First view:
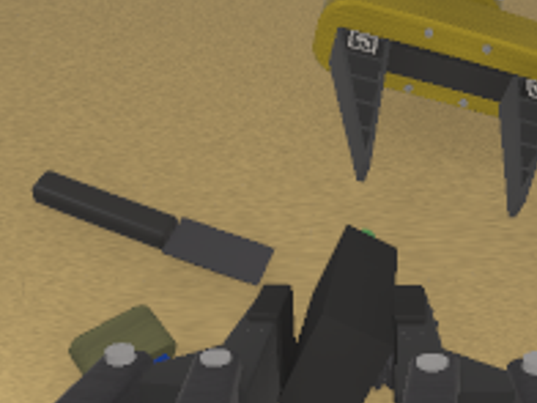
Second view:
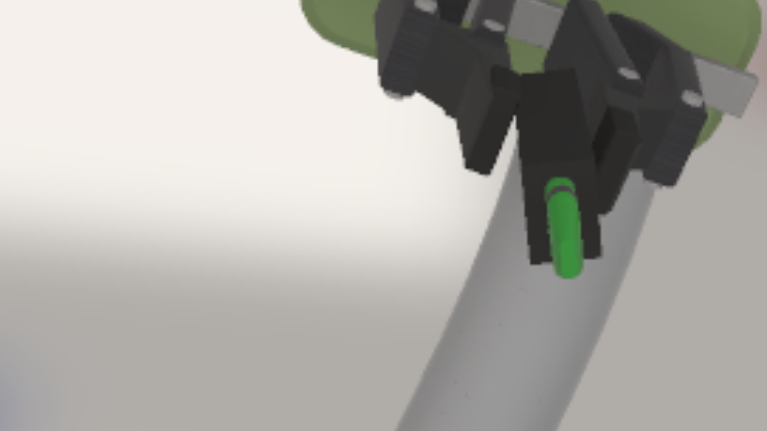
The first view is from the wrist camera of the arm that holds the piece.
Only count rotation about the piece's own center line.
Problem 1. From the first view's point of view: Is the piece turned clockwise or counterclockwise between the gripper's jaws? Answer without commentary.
clockwise
